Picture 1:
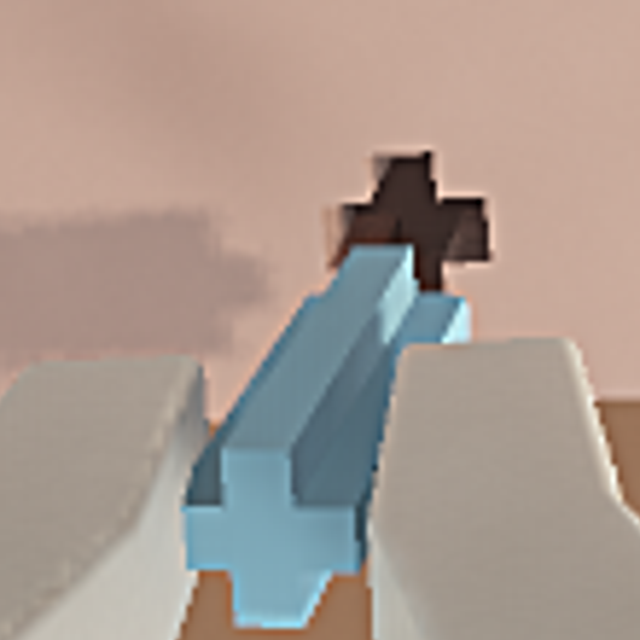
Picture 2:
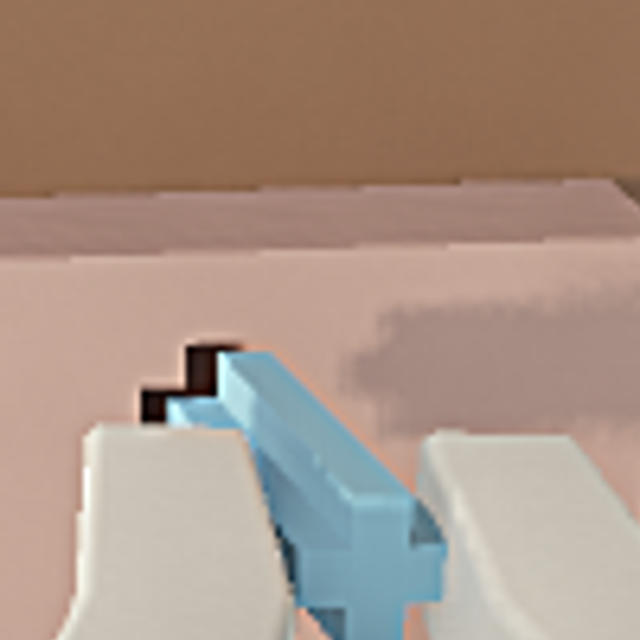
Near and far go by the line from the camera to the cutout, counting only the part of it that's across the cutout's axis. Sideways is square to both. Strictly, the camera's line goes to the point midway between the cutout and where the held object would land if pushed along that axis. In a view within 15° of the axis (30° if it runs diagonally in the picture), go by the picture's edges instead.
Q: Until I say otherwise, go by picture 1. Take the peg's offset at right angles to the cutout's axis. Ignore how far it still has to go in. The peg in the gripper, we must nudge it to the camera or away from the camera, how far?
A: To the camera, 2.5 mm.
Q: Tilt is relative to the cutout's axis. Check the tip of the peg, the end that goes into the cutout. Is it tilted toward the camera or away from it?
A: Toward the camera
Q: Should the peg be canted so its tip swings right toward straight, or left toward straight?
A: Left
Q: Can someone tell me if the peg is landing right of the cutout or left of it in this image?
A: It's landing right of it.
